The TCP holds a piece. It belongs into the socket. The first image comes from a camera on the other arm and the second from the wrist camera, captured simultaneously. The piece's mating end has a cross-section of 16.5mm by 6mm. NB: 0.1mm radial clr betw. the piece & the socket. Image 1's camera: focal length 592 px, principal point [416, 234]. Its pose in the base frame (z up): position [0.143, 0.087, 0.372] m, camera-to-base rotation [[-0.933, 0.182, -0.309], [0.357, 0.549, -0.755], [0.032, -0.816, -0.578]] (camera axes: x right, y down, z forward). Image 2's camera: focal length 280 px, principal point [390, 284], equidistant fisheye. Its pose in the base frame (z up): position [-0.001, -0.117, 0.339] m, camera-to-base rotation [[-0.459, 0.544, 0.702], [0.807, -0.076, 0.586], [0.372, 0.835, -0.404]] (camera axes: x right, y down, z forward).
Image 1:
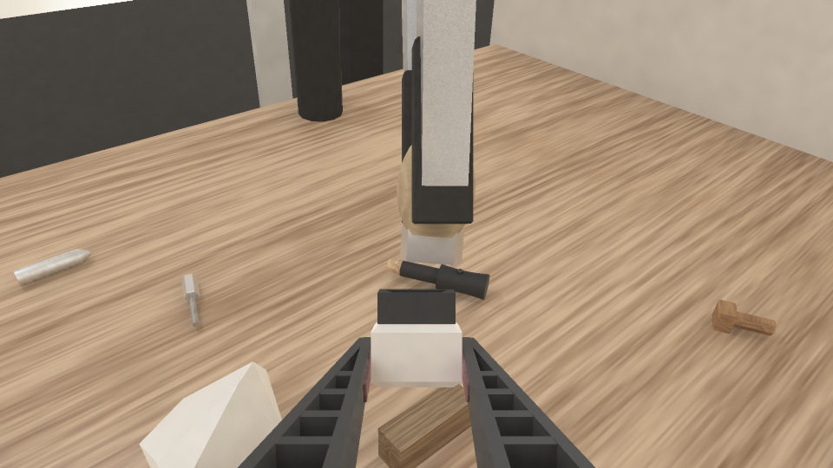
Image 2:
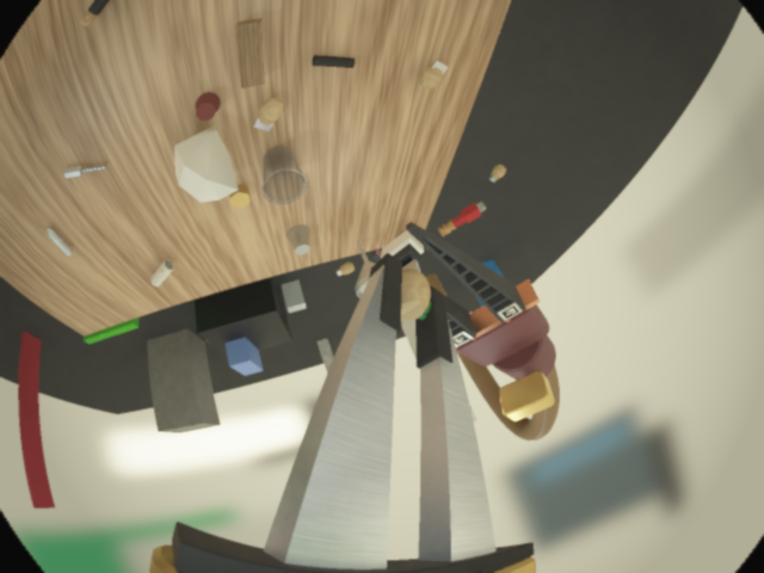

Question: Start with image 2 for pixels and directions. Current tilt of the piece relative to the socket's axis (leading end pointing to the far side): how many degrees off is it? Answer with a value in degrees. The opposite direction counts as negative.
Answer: 3.7
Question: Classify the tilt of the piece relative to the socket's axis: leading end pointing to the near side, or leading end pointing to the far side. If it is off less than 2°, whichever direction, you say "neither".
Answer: far side
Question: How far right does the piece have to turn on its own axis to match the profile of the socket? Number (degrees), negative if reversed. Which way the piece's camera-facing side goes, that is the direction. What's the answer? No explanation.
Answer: -2.8
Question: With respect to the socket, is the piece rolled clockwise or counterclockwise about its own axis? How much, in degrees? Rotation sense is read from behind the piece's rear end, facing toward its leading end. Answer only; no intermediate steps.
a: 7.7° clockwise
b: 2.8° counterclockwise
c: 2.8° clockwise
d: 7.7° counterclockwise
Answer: c
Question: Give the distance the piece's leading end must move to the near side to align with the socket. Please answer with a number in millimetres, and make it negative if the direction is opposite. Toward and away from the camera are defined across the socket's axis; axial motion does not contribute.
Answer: -2.1
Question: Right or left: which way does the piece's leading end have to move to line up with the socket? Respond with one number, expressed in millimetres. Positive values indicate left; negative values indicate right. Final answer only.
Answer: 2.8
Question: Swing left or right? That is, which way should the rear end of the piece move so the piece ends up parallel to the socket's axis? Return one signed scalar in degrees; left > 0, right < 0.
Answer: 2.9
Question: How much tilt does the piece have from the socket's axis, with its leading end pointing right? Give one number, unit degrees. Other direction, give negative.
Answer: -2.9
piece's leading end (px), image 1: [430, 262]
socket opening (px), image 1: [416, 291]
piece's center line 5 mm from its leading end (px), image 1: [431, 243]
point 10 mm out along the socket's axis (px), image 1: [416, 252]
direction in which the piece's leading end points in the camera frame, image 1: [-0.08, 1.00, 0.00]
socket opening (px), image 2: [401, 265]
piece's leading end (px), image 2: [406, 270]
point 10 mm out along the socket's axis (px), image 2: [401, 276]
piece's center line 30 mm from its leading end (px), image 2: [410, 307]
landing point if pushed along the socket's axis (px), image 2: [406, 262]
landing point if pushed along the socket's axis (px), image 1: [430, 291]
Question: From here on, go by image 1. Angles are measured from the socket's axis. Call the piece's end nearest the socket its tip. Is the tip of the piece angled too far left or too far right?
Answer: Too far left
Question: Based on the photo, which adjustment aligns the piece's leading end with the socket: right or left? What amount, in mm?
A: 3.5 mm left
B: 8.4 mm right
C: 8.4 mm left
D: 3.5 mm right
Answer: A
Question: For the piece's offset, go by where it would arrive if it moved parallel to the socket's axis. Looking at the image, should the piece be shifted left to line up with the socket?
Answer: Yes
